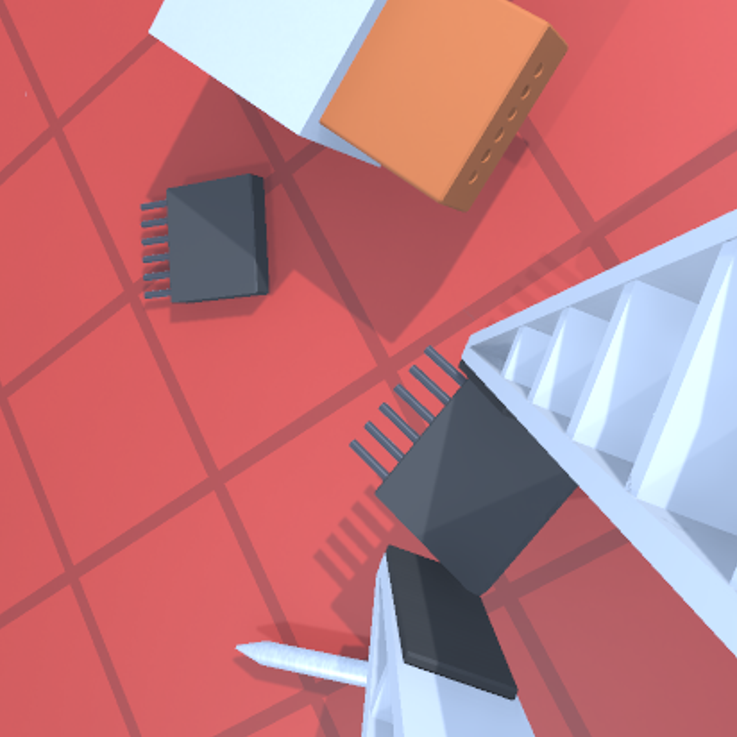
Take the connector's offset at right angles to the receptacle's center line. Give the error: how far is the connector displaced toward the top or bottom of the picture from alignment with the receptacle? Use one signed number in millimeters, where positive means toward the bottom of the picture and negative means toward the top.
+41.3 mm
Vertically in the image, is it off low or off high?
Low
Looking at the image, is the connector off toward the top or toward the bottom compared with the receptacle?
It's off toward the bottom of the image.
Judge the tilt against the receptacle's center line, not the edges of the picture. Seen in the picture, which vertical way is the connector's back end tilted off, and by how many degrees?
Down, 5.1°
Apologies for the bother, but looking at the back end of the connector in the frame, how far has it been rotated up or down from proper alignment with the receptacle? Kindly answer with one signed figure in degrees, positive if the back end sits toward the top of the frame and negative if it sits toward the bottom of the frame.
-5.1°
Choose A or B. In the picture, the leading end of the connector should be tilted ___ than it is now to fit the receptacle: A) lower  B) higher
A
